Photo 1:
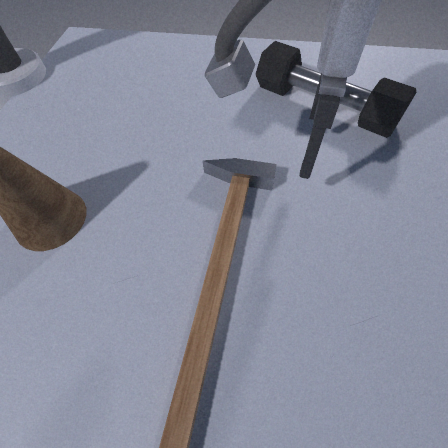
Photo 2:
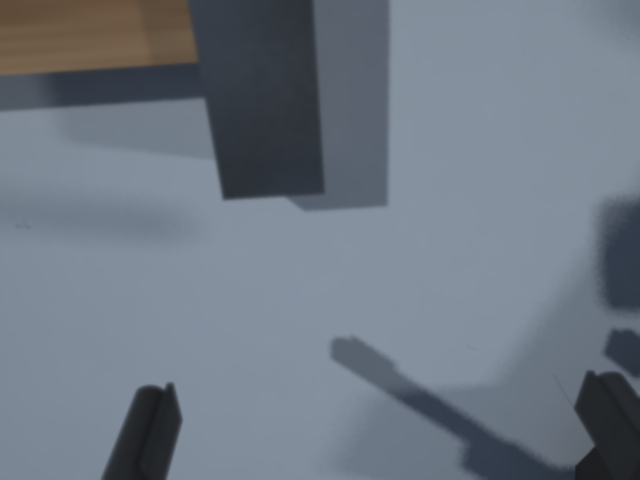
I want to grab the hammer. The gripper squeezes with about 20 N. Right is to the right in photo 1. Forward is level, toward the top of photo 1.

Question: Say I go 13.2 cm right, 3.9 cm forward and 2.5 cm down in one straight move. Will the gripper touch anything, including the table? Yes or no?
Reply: Yes
